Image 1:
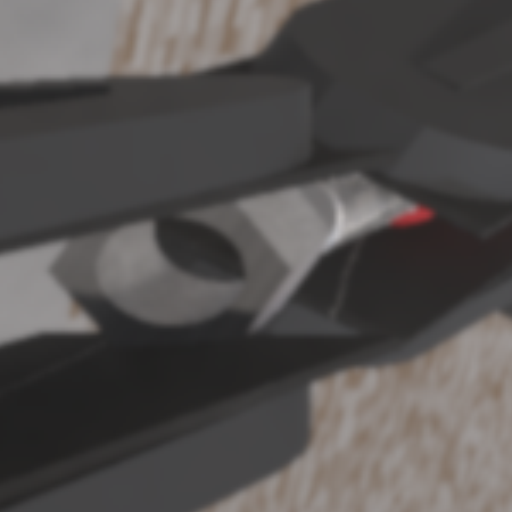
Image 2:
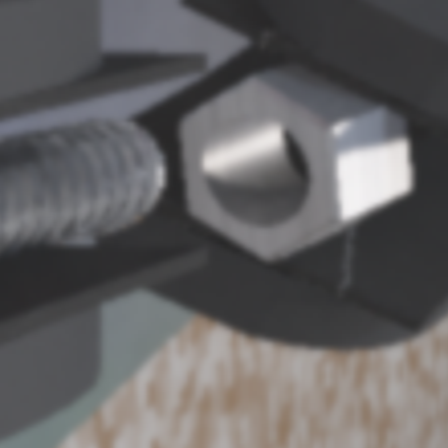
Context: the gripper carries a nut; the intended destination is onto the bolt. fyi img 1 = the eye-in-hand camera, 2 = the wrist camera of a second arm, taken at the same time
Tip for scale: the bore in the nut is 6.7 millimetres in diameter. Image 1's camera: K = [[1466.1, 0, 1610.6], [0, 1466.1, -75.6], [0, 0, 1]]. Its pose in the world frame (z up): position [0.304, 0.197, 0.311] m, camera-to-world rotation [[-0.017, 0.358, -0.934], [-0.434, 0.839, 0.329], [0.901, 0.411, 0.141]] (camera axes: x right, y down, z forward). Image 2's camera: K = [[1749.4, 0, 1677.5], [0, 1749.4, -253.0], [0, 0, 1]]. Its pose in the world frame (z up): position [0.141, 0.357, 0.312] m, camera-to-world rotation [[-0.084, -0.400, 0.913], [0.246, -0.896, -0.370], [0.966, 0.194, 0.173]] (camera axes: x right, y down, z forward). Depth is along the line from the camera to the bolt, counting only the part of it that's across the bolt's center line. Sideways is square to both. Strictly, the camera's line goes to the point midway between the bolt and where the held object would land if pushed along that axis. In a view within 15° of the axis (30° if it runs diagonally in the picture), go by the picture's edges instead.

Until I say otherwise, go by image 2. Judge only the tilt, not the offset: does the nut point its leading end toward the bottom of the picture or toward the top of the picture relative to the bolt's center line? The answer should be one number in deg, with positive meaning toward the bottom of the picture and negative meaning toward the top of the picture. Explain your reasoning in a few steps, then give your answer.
Leading end at (256, 171)
10 mm back along its center line: (399, 114)
If it were straight, that would be at (381, 142)
The difference has a component of 23.6 px toward the top of the picture
At about 15.87 px/mm, that's 23.6 / 15.87 = 1.5 mm
Its rear end leans asin(1.5 / 10) = 9° that way, so its leading end points toward the bottom of the picture
=> 9
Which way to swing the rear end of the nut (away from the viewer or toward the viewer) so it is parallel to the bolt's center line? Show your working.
Leading end at (256, 171)
10 mm back along its center line: (399, 114)
If it were straight, that would be at (381, 142)
The difference has a component of 24.6 px toward the viewer
At about 16.22 px/mm, that's 24.6 / 16.22 = 1.5 mm
Its rear end leans asin(1.5 / 10) = 9° that way, so its leading end points away from the viewer
=> away
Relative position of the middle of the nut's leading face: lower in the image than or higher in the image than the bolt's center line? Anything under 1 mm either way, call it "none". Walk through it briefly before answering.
Leading end at (256, 171), bolt at (108, 174)
Gap along the axis ≈ 9.7 mm
Pushed straight on, it lands at (110, 205)
Its miss has a component of 31.1 px toward the bottom of the picture
Scale that way ≈ 19.28 px/mm
Offset = 31.1 / 19.28 = 1.6 mm
=> lower
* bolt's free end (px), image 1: (288, 218)
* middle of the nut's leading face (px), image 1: (223, 231)
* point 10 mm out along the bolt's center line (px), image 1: (198, 254)
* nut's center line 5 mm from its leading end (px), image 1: (173, 269)
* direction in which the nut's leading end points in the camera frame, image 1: [-0.30, -0.24, 0.92]
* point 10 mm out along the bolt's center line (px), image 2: (260, 142)
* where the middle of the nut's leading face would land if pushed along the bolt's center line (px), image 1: (307, 199)
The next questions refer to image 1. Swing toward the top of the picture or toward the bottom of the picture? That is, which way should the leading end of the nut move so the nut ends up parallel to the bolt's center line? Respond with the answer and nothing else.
down
